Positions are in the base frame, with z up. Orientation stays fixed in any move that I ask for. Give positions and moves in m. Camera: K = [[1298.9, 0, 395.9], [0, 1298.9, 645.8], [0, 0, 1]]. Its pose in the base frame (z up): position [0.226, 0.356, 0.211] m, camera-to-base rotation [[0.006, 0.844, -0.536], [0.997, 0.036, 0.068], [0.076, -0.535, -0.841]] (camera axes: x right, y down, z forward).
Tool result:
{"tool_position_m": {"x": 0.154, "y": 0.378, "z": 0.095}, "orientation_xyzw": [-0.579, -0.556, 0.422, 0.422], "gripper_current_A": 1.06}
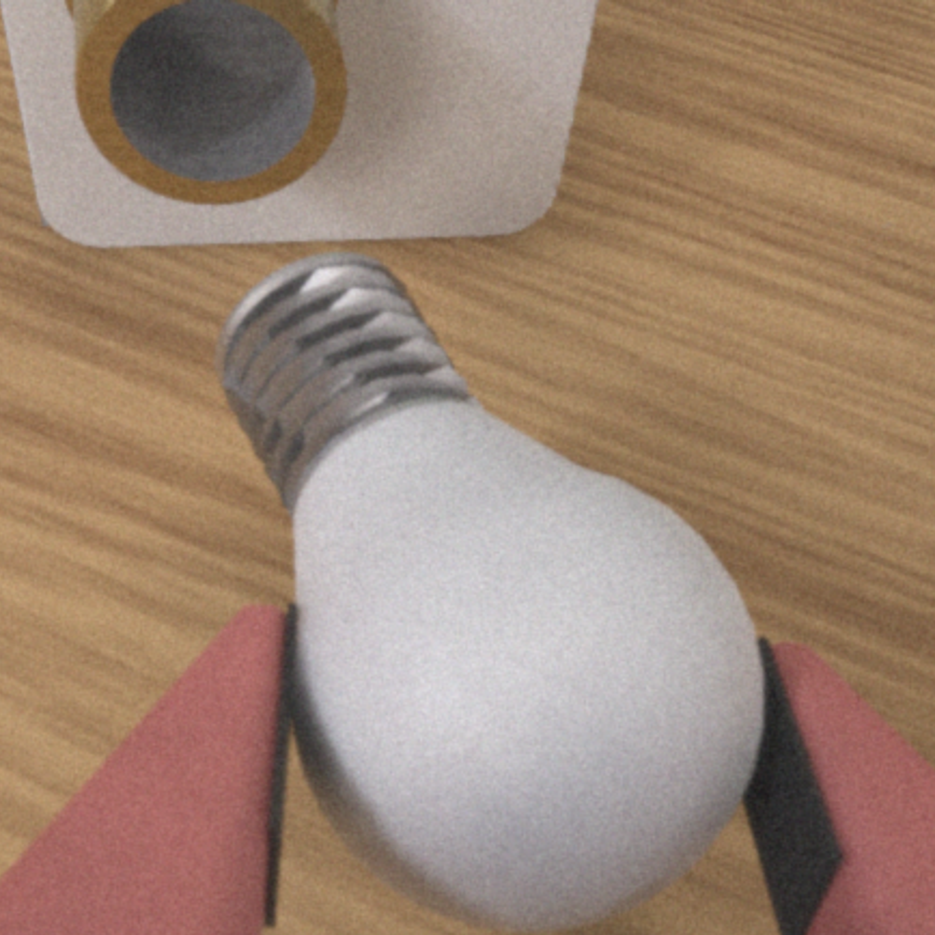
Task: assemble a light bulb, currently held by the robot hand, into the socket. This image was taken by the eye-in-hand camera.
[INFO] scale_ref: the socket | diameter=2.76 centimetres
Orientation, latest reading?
[-0.579, -0.556, 0.422, 0.422]
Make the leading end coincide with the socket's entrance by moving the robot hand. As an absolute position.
{"x": 0.115, "y": 0.364, "z": 0.099}
